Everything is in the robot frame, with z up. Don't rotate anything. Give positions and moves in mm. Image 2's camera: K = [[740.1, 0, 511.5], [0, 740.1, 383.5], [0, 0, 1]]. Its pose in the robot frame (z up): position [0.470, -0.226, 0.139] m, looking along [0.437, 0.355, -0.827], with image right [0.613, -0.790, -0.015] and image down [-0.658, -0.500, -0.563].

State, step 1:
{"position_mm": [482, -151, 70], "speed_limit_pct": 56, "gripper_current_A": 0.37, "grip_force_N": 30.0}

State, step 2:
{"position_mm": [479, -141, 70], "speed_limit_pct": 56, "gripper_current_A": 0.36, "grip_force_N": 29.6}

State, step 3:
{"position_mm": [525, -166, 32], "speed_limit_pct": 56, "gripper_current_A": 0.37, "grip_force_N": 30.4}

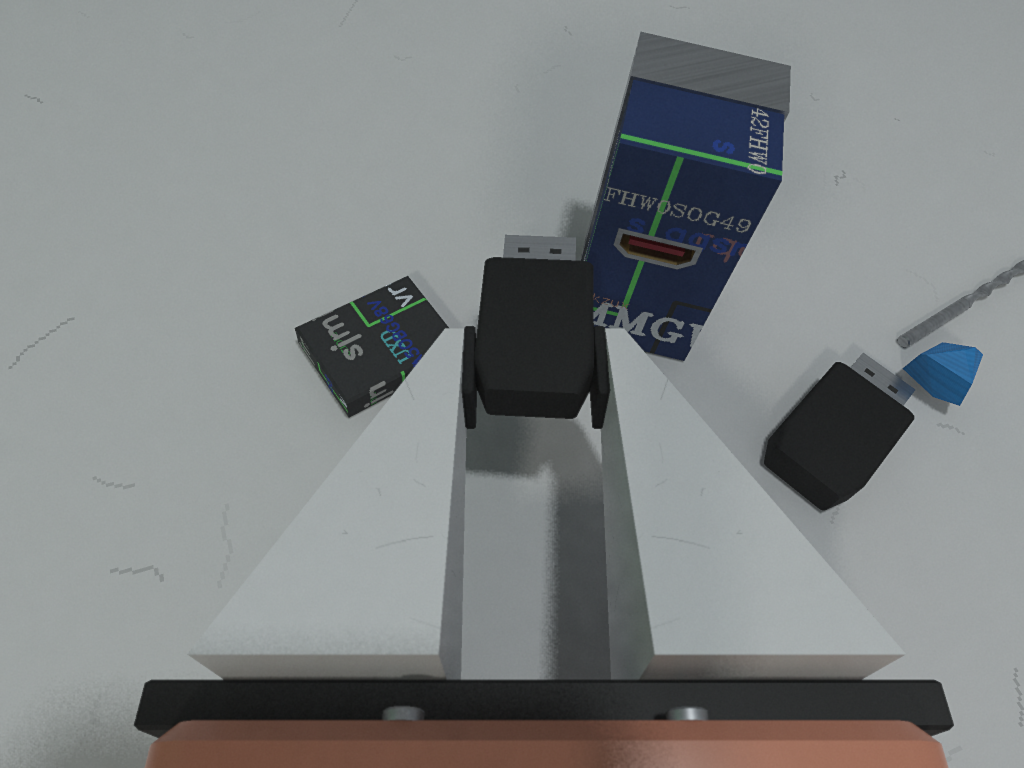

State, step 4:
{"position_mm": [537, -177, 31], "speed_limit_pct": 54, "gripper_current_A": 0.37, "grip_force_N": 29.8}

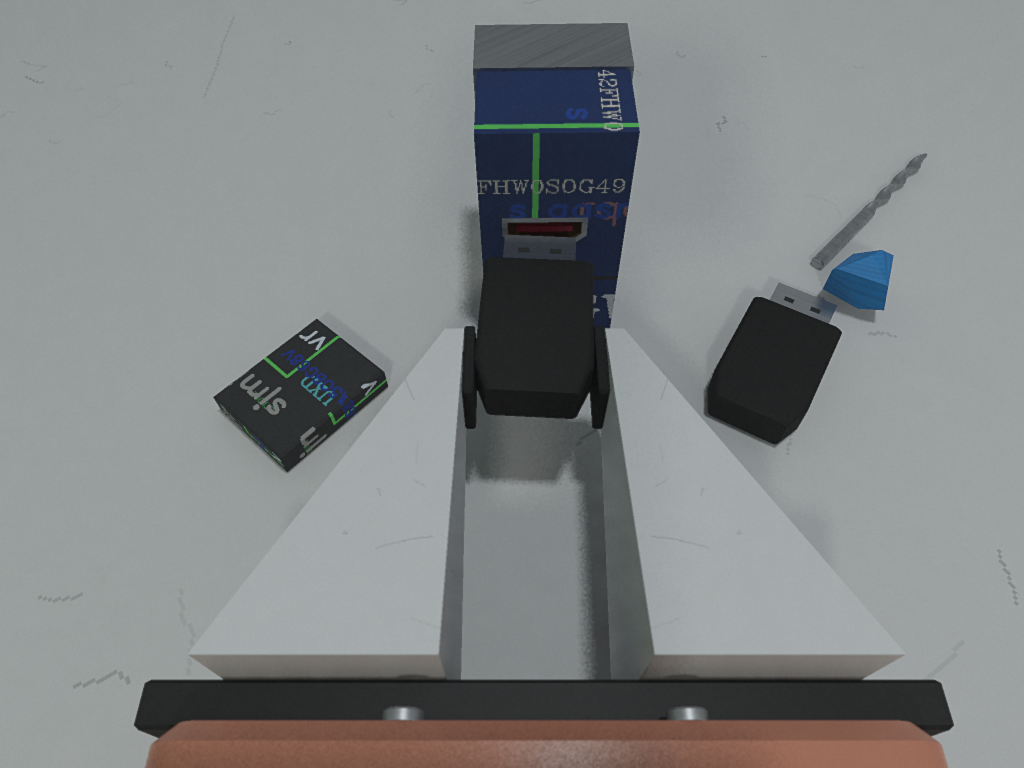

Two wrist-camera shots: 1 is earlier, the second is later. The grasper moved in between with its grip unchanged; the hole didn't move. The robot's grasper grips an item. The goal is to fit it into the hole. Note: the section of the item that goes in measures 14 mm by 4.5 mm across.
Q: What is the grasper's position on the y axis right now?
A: -177

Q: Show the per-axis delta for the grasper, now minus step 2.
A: [58, -36, -39]

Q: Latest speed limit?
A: 54%

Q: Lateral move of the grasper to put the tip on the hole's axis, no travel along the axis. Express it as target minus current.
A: [1, -1, 1]
